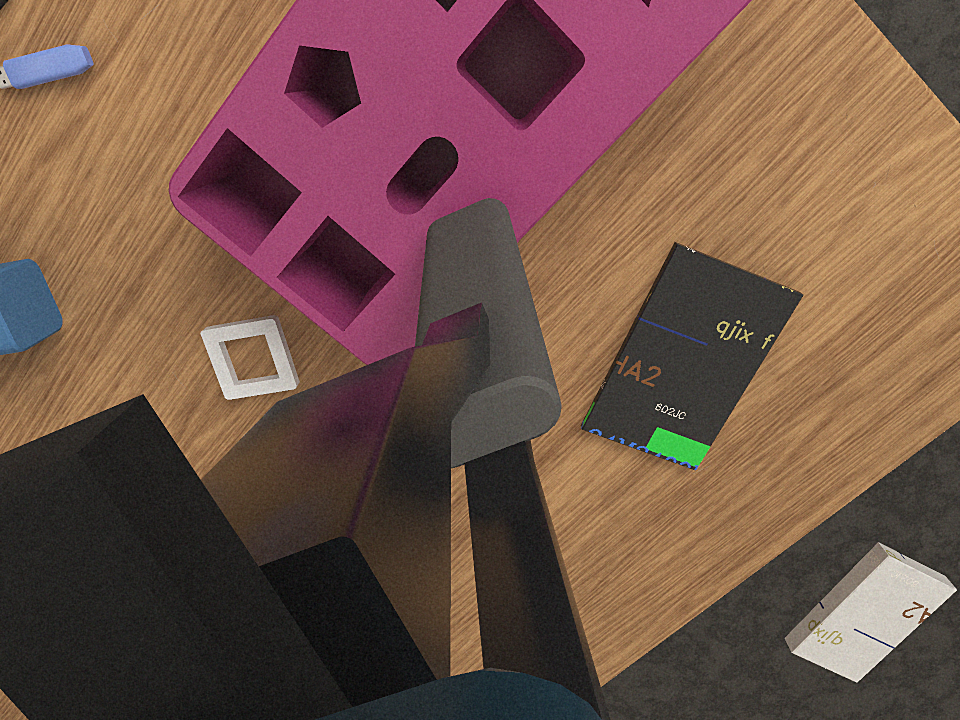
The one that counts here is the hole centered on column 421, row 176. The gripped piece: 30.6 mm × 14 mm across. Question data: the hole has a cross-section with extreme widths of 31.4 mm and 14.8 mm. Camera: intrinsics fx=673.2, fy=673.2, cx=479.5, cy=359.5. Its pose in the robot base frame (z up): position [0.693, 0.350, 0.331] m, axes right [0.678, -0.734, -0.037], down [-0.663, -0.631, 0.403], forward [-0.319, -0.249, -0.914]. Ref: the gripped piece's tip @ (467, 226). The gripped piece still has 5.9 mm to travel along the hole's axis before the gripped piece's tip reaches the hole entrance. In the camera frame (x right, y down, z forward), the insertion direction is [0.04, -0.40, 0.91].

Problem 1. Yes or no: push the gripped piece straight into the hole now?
No. Tilt the gripped piece's back end 4° left and 4° up in the image, pivoting on its tip. Turn it 24° counterclockwise, as seen from its back end. Move the gripped piece 16.5 mm left and 16.2 mm up in the image. Then slide it straight in.
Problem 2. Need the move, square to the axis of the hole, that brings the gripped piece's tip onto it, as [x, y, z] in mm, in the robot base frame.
[0.8, 23.1, 0.0]
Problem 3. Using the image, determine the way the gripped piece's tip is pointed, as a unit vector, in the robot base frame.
[0.00, 0.10, -0.99]
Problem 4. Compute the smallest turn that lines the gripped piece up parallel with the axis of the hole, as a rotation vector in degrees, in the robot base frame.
[-6, 0, 0]
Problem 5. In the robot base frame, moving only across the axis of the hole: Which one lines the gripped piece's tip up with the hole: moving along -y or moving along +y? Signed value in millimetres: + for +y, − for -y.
23.1
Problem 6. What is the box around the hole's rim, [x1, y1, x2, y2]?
[386, 136, 458, 214]
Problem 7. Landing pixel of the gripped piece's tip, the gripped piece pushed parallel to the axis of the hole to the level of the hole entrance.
(468, 222)
